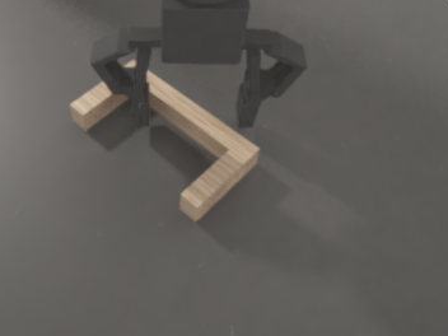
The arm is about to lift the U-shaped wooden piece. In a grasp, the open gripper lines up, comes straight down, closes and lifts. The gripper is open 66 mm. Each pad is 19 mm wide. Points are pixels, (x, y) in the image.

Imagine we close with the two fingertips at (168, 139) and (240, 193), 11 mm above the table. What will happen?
It's held firmly, and lifts cleanly.
